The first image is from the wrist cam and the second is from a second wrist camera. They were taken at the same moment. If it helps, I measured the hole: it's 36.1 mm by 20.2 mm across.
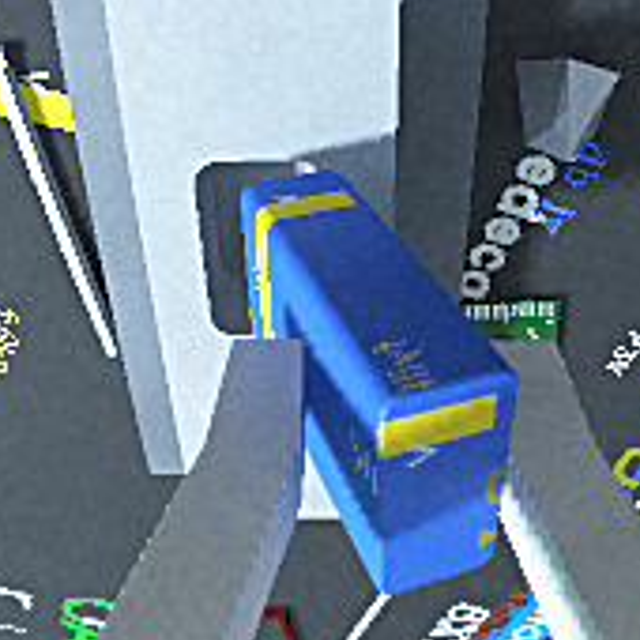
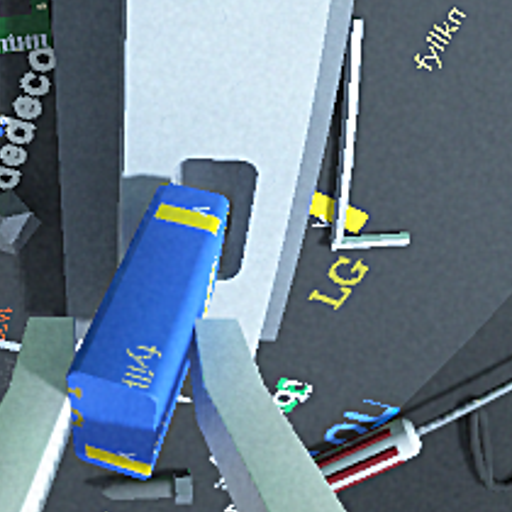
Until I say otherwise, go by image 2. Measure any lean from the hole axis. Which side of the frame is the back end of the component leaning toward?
Left
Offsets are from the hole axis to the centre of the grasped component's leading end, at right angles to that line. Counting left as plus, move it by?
-6.0 mm
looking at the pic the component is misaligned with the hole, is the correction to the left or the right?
to the right
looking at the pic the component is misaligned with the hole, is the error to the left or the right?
to the left
